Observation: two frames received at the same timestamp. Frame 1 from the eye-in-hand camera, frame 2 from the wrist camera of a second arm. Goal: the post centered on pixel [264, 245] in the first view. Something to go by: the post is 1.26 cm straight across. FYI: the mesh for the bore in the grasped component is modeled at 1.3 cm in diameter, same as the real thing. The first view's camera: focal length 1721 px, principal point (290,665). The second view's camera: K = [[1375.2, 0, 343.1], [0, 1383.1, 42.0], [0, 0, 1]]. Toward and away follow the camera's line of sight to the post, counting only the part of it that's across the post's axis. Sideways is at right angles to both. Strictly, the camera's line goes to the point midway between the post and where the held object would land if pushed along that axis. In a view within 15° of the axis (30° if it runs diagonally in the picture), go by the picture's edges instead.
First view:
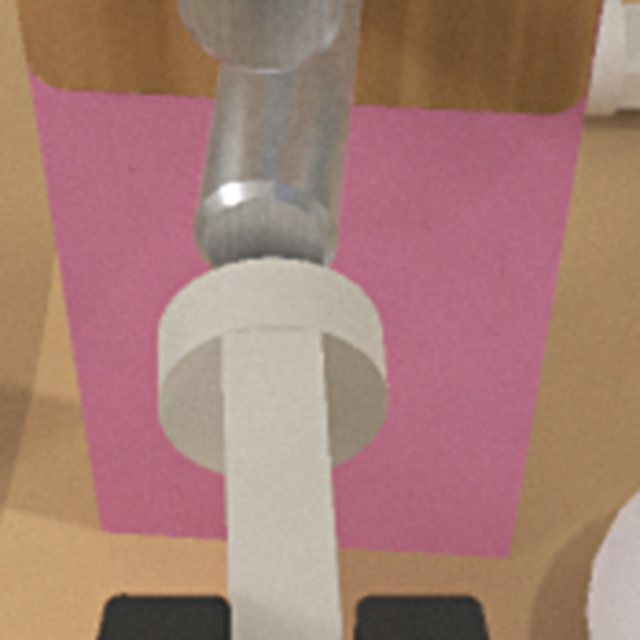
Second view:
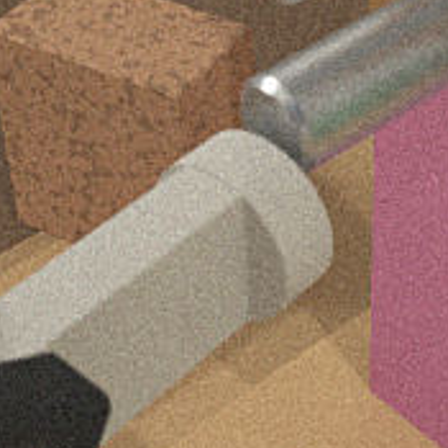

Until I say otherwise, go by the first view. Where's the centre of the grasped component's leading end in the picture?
(269,339)
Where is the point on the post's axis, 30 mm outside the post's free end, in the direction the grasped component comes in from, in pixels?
(228,518)
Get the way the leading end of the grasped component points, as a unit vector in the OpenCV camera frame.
[-0.04, -0.84, 0.55]
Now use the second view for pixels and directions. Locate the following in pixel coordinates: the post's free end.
(271,130)
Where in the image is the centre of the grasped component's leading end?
(267,206)
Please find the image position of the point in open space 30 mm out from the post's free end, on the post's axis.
(46,259)
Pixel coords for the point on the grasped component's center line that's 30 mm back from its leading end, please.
(72,358)
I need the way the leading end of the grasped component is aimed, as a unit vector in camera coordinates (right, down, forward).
[0.63, -0.44, 0.64]
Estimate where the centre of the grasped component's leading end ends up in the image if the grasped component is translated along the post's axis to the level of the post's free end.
(276,200)
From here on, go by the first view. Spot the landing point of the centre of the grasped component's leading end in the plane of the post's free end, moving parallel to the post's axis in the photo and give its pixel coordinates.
(271,328)
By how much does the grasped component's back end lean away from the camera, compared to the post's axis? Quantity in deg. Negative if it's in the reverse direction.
-1
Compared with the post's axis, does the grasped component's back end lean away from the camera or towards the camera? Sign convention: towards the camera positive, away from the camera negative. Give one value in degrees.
1
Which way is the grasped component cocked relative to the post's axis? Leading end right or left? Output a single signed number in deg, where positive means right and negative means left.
-7
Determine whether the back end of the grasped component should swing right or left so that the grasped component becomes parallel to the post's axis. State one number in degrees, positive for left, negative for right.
7
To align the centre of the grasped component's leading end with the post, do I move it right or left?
left
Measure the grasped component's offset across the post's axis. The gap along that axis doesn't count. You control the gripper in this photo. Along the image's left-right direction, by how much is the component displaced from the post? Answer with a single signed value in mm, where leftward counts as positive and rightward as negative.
-2 mm
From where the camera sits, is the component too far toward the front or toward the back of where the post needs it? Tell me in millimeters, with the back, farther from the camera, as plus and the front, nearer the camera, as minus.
+10 mm
